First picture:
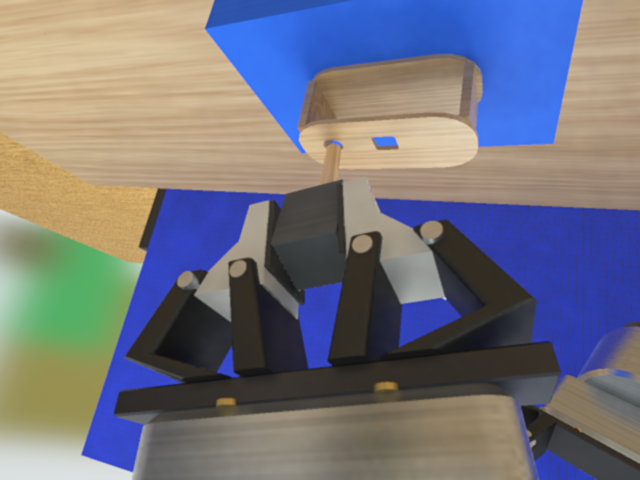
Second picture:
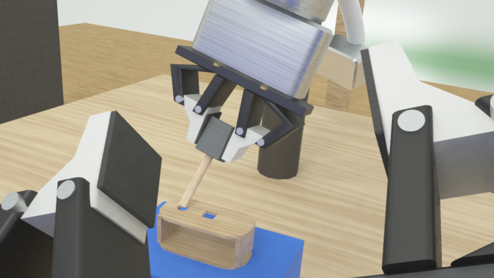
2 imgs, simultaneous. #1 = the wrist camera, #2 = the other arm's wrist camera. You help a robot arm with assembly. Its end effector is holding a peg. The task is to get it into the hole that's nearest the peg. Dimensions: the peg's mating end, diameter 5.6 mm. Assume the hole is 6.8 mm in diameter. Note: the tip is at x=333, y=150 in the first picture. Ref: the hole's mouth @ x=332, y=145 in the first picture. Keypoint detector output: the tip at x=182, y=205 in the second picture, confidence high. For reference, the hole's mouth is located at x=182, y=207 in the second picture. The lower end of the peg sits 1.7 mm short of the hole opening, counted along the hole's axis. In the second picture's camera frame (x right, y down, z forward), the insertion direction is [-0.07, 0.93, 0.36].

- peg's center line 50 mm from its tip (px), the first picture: x=319, y=235
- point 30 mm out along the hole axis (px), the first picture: x=317, y=221
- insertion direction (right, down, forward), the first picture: [0.18, -0.94, 0.29]
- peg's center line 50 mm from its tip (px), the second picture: x=218, y=138
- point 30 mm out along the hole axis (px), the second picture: x=183, y=166
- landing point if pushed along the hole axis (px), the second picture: x=182, y=208
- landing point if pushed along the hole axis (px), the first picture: x=334, y=146
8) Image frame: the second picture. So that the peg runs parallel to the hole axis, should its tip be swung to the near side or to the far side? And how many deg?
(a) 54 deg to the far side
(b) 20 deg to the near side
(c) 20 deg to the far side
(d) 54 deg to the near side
c
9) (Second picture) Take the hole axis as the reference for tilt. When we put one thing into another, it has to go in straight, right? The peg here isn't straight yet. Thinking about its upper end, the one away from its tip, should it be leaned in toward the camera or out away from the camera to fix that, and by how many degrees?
In toward the camera, 20 degrees.
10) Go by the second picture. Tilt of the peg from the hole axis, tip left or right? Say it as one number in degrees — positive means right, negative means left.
-27
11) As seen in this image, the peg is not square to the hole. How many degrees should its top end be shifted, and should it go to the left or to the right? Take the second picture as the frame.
27 degrees, to the left
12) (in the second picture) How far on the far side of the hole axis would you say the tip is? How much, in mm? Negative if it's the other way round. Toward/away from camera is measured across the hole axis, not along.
-0.7
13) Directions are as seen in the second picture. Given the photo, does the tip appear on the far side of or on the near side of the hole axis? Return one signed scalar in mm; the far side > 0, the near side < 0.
-0.7
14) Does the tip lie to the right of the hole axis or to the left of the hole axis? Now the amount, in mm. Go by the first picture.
right, 0.6 mm
